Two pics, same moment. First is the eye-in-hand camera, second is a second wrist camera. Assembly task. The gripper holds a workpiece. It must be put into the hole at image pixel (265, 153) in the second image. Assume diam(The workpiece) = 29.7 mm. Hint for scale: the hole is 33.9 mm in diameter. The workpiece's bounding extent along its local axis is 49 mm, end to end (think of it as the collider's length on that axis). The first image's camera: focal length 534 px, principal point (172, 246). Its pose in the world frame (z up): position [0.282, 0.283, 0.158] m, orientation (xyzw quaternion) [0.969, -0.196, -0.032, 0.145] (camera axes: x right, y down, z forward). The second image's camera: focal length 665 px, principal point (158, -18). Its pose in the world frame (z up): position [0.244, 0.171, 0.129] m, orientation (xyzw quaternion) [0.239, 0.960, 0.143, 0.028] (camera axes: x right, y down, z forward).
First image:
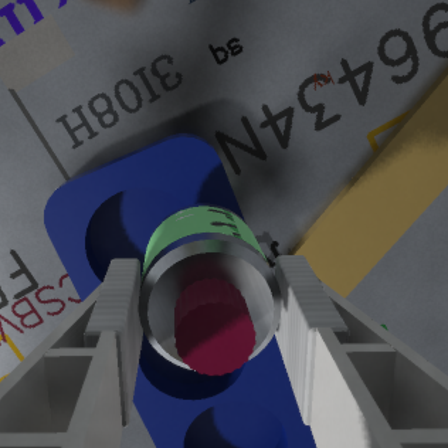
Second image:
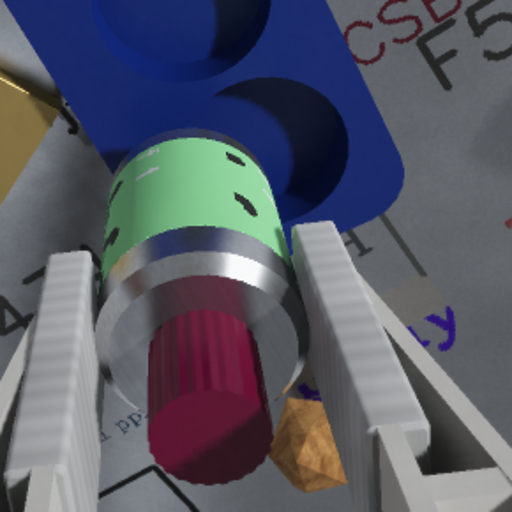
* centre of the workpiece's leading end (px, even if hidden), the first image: (201, 255)
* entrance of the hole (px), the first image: (143, 245)
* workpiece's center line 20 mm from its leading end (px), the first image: (205, 282)
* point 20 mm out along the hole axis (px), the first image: (139, 268)
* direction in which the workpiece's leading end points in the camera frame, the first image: [0.00, -0.30, 0.95]
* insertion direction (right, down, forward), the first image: [0.01, -0.29, 0.96]
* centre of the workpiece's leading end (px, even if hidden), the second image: (188, 193)
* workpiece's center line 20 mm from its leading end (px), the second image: (195, 268)
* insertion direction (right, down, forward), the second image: [-0.01, -0.29, 0.96]
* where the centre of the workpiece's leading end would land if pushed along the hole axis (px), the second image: (185, 162)
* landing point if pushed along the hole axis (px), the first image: (199, 244)
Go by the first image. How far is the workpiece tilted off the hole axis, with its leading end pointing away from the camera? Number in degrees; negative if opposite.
0
